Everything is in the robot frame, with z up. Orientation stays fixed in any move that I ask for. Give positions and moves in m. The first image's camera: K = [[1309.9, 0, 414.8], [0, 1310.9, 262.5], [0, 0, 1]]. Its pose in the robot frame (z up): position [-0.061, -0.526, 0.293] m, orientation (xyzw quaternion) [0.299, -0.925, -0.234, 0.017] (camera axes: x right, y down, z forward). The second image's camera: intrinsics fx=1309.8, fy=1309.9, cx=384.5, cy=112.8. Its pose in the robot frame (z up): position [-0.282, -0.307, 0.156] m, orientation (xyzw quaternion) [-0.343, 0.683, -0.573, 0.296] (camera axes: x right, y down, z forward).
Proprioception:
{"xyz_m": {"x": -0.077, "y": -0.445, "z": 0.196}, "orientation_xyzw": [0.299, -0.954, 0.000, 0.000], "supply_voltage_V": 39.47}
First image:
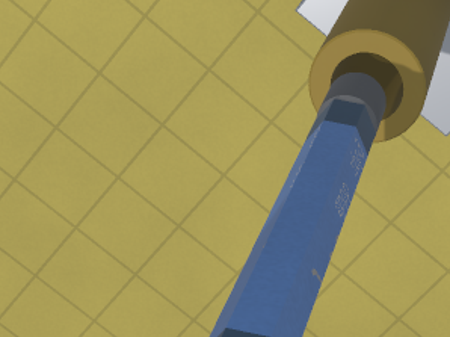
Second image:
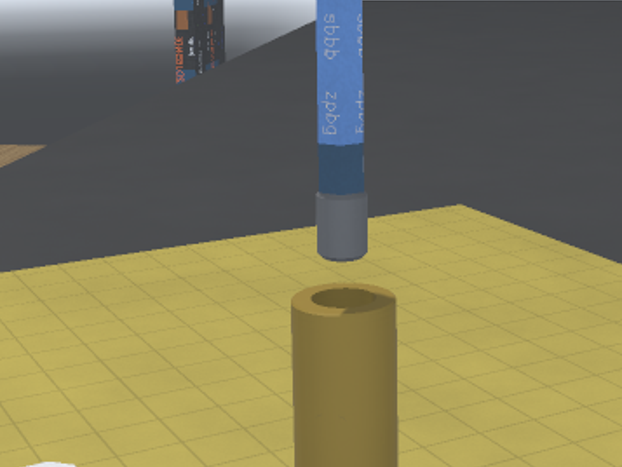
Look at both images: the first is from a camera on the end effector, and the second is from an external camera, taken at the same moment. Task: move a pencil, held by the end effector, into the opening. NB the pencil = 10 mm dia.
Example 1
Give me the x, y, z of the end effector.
{"x": -0.077, "y": -0.445, "z": 0.196}

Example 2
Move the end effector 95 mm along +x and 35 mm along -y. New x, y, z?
{"x": 0.018, "y": -0.480, "z": 0.196}
